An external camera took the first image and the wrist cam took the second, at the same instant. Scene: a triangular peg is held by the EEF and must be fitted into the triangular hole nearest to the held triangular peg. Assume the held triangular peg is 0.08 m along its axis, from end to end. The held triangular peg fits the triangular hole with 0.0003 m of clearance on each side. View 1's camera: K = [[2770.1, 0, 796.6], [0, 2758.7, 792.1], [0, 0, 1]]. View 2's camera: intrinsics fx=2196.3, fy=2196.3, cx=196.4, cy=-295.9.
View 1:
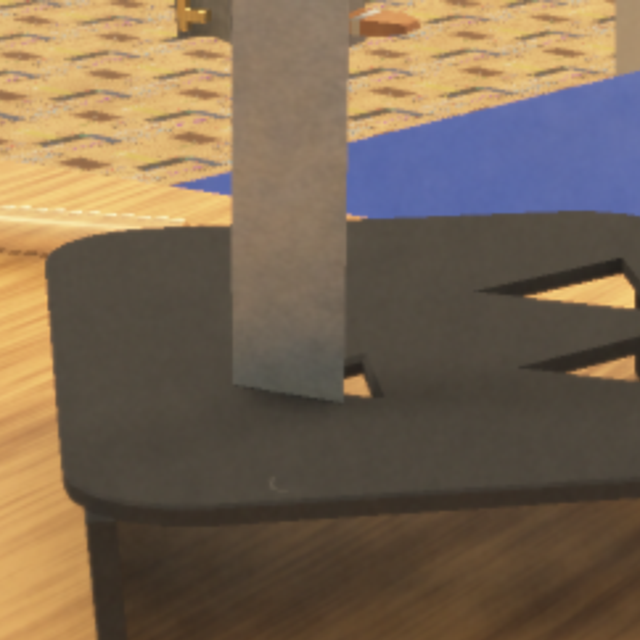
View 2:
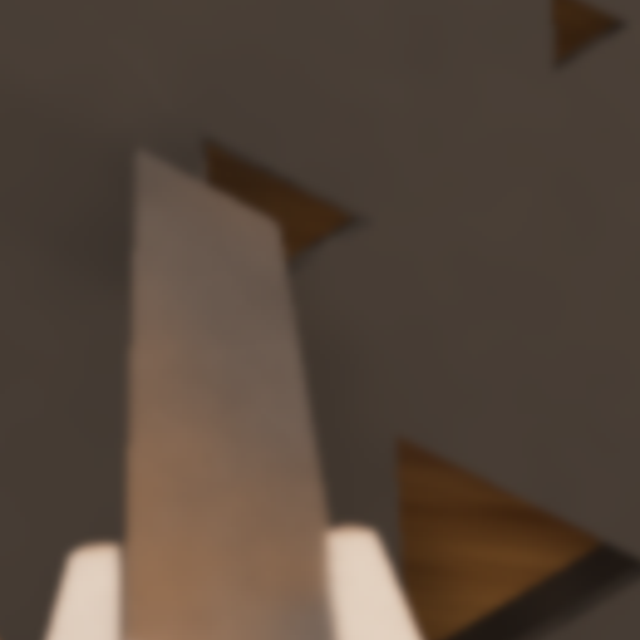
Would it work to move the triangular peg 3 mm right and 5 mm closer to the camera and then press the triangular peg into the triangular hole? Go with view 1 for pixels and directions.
Not yet. That move goes the wrong way. Tilt the triangular peg's back end 3° left and 2° closer to the camera, pivoting on its tip. Twist it 2° counterclockwise, as seen from its back end. Shift the triangular peg 3 mm right and 5 mm farther from the camera. Then guide it straight in.
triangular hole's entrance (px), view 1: (332, 377)
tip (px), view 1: (303, 387)
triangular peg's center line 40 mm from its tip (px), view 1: (306, 27)
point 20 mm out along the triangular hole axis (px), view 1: (323, 206)
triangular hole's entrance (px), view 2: (259, 226)
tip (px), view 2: (184, 224)
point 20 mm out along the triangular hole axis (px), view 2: (254, 306)
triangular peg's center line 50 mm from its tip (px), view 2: (195, 493)
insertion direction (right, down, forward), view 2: [0.04, -0.07, 1.00]
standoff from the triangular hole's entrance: 1 mm
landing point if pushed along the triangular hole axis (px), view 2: (185, 222)
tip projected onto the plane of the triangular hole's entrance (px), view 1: (304, 393)
